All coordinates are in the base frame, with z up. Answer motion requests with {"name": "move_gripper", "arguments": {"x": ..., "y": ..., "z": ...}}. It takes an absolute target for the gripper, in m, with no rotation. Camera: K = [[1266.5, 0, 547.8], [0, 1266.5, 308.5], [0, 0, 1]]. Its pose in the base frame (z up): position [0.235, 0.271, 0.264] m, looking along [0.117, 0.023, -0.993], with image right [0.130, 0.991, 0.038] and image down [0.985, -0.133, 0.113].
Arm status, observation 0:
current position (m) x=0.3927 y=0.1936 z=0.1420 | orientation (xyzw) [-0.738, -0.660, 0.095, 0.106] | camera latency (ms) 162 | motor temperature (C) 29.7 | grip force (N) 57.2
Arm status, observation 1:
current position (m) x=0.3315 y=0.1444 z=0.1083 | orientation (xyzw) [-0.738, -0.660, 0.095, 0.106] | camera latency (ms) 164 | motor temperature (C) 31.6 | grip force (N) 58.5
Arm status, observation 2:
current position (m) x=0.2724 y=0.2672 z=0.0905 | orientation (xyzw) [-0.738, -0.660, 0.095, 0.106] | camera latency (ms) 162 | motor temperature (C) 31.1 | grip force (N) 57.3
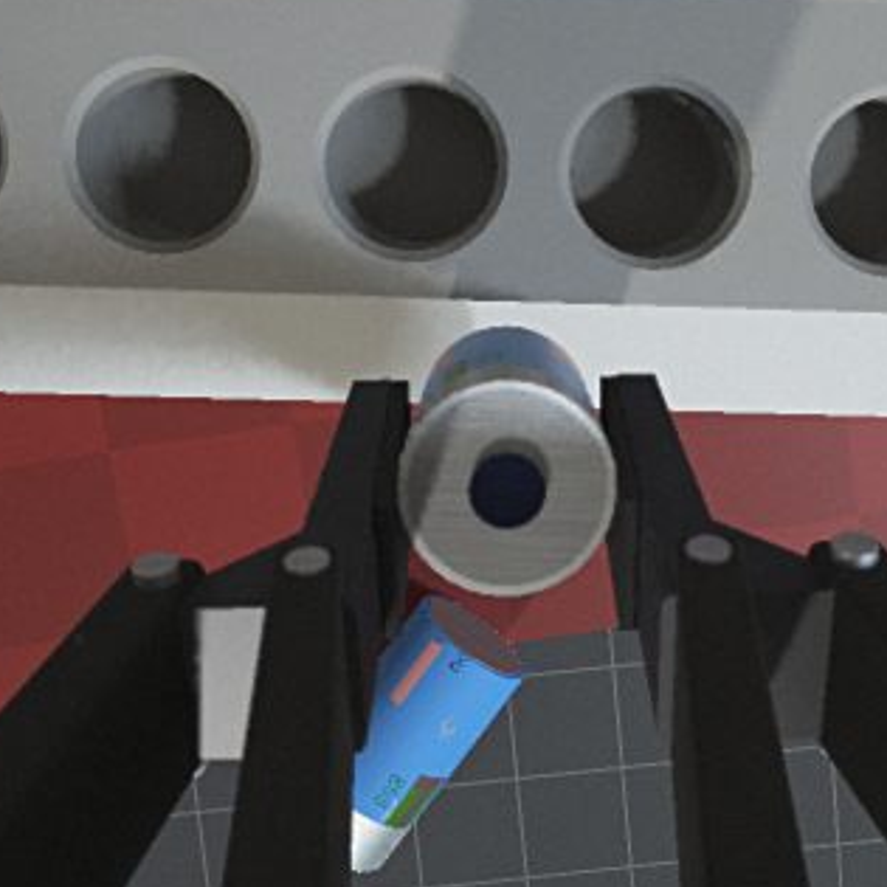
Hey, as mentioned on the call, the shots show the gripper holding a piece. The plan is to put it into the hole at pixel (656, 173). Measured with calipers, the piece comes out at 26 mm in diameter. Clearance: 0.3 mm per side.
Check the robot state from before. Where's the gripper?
x=0.2724 y=0.2672 z=0.0905
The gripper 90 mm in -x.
{"name": "move_gripper", "arguments": {"x": 0.1824, "y": 0.2672, "z": 0.0905}}
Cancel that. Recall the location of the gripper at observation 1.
x=0.3315 y=0.1444 z=0.1083
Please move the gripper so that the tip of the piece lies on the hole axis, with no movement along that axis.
{"name": "move_gripper", "arguments": {"x": 0.2393, "y": 0.2950, "z": 0.0905}}
